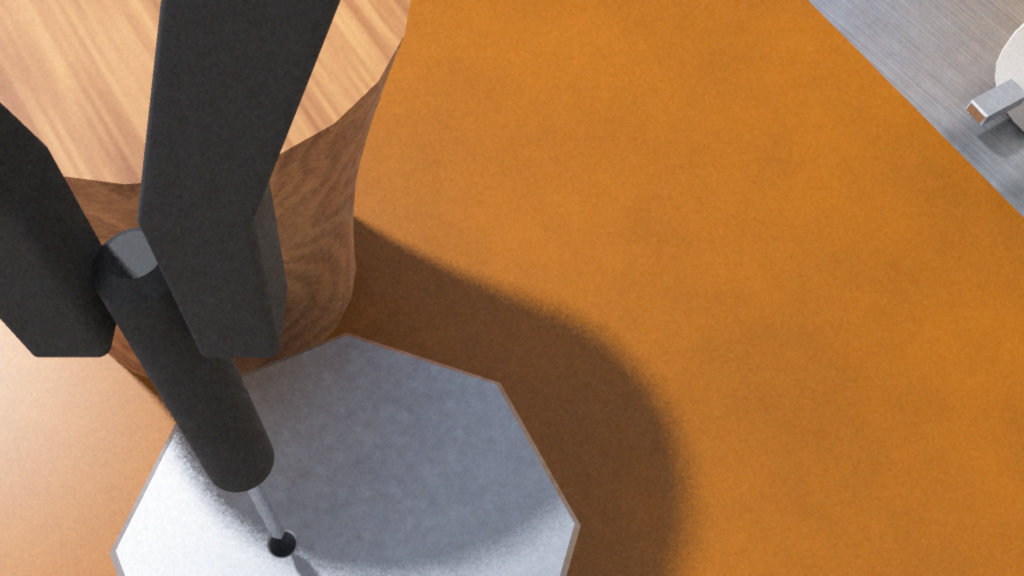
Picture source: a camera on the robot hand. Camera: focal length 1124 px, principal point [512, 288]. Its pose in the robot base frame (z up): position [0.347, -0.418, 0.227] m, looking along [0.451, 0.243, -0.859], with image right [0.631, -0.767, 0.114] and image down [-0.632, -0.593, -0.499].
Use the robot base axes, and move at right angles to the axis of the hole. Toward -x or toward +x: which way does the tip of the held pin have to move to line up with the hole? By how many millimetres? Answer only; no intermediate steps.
0.0 mm
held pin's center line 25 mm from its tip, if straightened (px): [270, 489]
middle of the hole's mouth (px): [282, 543]
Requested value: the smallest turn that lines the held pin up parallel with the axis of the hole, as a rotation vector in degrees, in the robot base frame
[6, 3, 0]
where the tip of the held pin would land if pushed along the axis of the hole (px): [282, 543]
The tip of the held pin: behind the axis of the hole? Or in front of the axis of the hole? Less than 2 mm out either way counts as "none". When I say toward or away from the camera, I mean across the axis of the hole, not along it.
none
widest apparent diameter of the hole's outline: 28 px
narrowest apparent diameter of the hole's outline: 25 px
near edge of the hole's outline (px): [284, 556]
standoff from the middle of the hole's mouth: 3.0 mm
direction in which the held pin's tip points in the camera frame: [0.00, 0.52, 0.85]
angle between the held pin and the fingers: 0°
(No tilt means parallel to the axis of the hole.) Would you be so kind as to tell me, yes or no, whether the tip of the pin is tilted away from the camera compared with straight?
No
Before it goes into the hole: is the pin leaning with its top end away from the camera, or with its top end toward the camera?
away
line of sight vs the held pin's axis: 22°
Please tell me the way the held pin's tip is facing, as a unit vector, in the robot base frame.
[0.05, -0.10, -0.99]
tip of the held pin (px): [281, 538]
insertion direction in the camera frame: [-0.11, 0.50, 0.86]
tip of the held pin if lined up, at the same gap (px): [281, 538]
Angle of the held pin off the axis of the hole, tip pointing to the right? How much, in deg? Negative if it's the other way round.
6
